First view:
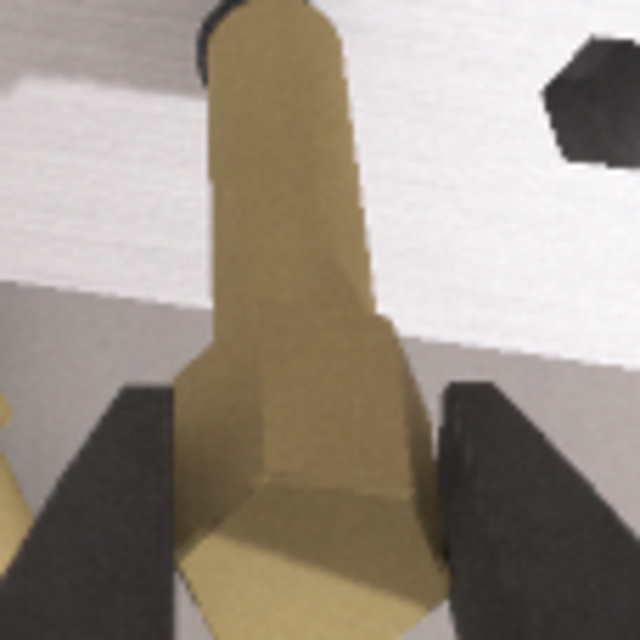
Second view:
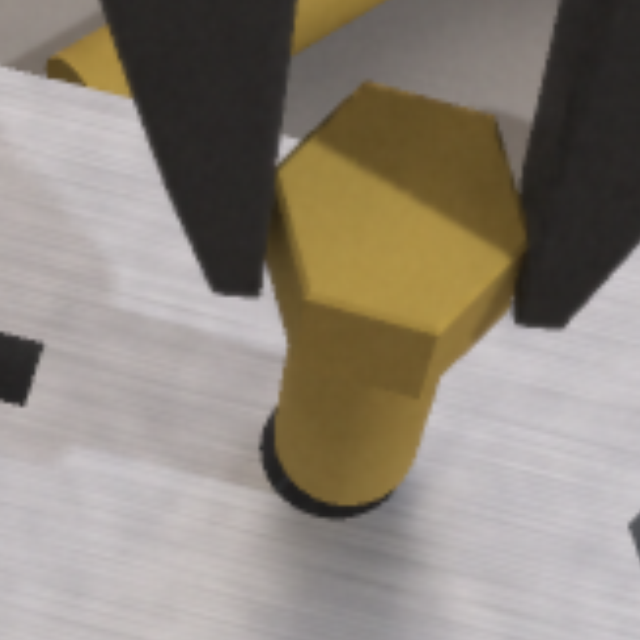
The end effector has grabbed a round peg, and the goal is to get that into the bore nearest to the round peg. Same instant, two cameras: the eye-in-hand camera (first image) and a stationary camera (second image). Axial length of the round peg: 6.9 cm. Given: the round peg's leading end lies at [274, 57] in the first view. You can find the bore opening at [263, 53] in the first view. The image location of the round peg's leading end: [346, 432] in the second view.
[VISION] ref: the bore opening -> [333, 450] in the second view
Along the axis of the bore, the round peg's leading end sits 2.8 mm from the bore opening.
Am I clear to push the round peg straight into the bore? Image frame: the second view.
No. Swing the round peg's tail end 13 degrees further from the camera, pivoting on its tip. Move the round peg 0.9 mm to the left. Then slide it straight in.
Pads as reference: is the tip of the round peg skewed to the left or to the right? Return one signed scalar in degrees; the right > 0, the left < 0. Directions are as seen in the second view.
0
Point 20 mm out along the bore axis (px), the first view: [272, 122]
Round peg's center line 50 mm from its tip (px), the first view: [300, 398]
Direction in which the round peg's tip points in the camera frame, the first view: [0.02, -0.58, 0.82]
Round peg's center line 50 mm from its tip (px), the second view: [384, 276]
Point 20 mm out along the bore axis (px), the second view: [351, 344]
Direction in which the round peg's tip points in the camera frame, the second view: [-0.04, 0.38, 0.92]
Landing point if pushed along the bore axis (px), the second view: [344, 447]
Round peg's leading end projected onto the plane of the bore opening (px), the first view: [273, 48]
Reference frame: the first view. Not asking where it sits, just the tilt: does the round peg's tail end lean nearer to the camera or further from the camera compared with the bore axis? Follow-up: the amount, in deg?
Further, 13 degrees
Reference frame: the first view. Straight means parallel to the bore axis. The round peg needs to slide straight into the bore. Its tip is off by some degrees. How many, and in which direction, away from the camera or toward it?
13 degrees, toward the camera.
